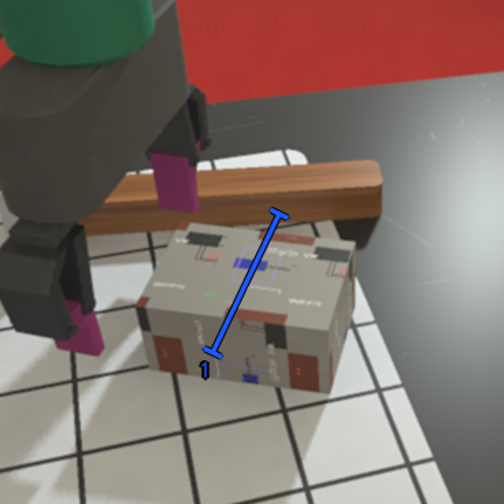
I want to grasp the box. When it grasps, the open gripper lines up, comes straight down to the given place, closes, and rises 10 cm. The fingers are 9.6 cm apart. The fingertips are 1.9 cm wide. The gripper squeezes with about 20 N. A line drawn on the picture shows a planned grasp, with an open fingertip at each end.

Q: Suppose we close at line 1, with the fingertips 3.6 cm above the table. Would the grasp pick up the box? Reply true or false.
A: true
